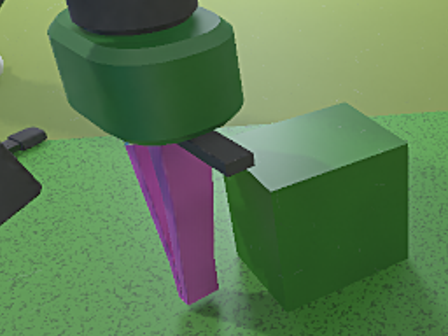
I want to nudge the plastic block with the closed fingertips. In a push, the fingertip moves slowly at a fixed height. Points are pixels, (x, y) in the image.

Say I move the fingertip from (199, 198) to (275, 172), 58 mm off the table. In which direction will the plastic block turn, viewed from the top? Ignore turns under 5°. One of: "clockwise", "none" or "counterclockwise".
none

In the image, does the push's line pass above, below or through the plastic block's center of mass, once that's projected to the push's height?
Through it

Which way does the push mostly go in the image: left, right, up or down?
right
